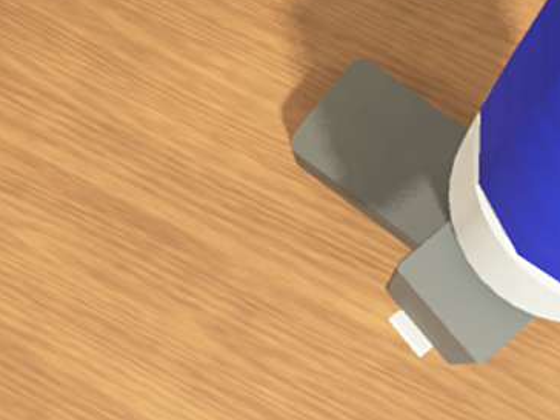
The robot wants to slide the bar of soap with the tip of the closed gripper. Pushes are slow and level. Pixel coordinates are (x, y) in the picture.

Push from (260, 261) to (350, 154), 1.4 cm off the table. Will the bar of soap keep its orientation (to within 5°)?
No.
